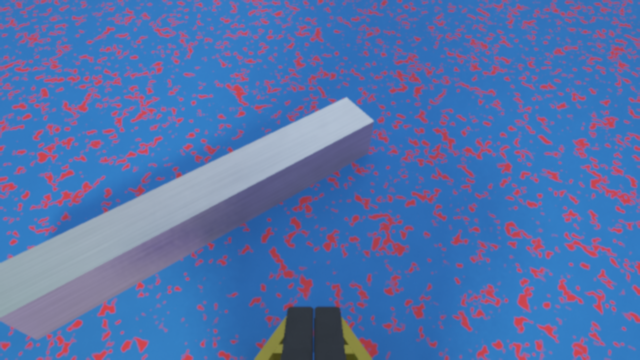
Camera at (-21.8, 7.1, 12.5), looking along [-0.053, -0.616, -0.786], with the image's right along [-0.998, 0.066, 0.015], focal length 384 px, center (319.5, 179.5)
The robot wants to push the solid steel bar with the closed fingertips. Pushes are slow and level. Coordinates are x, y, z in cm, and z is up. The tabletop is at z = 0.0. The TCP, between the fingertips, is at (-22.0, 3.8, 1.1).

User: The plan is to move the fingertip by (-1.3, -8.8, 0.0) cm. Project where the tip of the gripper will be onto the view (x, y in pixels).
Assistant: (332, 120)

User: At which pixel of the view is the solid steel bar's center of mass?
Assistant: (215, 199)

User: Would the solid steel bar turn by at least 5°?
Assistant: Yes.
